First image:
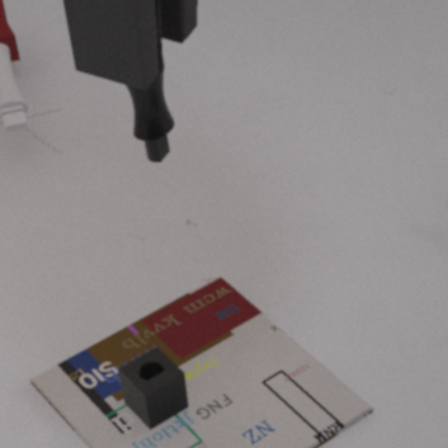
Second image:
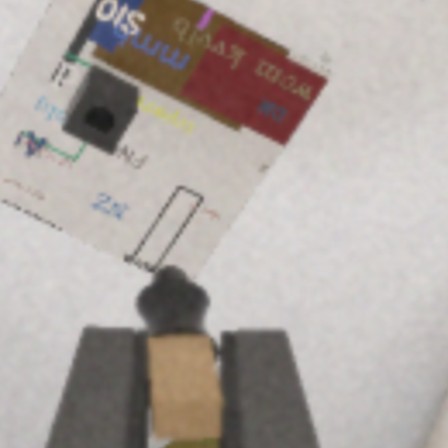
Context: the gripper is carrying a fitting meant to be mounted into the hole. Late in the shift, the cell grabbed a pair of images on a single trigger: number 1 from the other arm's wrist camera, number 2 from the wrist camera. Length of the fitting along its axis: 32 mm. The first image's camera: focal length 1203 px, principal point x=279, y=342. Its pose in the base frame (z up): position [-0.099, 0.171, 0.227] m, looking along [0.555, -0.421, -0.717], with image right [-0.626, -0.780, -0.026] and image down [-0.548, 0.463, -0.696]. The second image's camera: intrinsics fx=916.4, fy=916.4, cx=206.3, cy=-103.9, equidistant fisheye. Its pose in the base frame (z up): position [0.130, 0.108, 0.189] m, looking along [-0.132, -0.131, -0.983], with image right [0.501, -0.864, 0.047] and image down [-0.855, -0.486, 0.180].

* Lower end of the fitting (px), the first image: x=159, y=156
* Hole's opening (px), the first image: x=151, y=370
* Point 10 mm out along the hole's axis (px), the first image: x=146, y=339
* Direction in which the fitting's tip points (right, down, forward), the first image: [0.10, 0.75, 0.66]
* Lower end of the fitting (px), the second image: x=169, y=280
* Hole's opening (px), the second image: x=99, y=121
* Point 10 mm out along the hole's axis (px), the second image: x=95, y=144
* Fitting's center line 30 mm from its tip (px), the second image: x=185, y=409
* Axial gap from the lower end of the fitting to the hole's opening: 50.3 mm
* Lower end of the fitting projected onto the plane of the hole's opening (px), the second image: x=166, y=128
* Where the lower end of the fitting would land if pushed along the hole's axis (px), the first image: x=180, y=334
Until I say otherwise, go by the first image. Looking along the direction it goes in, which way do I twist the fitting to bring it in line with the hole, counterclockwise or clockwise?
Twist it 28.9° clockwise.
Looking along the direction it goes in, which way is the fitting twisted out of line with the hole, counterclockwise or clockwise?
It's twisted 28.9° counterclockwise out of line.
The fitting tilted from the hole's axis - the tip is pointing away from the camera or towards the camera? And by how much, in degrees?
Towards, 5.0 degrees
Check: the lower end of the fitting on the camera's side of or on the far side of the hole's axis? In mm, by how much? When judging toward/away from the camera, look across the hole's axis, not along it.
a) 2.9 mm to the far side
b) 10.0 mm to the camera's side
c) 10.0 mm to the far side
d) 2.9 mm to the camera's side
c
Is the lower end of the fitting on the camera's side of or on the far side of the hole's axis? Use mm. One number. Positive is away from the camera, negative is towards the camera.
10.0
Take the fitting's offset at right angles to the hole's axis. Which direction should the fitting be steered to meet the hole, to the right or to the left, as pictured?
It should be steered to the left.
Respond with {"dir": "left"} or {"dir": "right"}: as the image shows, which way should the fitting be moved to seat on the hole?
{"dir": "left"}
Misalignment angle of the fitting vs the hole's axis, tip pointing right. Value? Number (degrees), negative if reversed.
3.3
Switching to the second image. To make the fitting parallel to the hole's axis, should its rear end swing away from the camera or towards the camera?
Away
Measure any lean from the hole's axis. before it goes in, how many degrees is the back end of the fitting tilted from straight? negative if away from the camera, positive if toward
+5.6°
